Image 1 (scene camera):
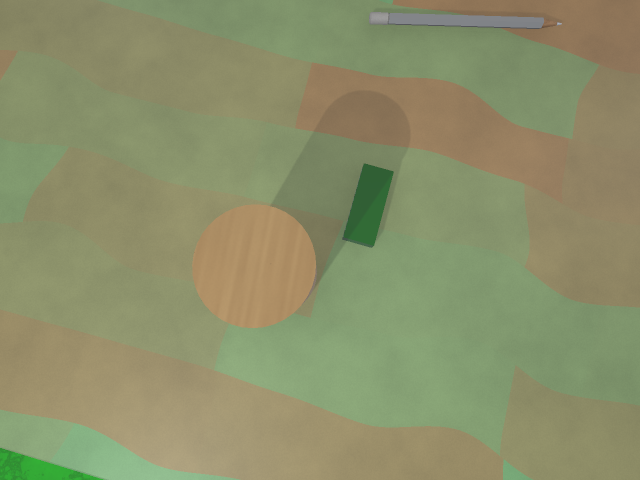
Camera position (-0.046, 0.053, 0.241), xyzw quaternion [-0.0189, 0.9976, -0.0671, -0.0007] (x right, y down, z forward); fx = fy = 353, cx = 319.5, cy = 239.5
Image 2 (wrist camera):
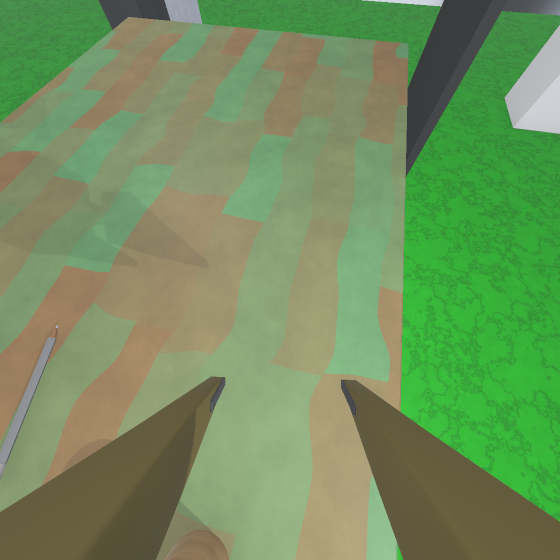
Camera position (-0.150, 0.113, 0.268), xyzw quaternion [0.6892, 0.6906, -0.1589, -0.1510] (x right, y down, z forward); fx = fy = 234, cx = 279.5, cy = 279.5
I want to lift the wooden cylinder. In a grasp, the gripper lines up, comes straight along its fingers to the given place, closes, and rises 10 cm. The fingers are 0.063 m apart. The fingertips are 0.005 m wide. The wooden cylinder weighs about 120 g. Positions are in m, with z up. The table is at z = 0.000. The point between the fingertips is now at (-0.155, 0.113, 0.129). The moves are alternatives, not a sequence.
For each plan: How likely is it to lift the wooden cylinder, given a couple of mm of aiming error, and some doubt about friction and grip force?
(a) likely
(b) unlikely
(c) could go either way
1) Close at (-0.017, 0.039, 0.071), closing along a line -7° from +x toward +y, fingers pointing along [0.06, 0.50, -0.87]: a
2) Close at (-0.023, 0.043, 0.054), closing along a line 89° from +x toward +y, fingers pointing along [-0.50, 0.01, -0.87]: a
